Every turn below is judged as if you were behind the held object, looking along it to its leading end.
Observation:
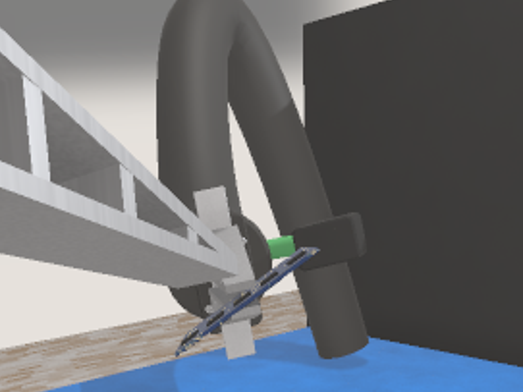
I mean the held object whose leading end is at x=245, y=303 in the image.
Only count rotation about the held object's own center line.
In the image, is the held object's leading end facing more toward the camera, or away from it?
toward

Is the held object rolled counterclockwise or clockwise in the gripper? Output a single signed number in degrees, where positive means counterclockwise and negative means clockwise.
-25
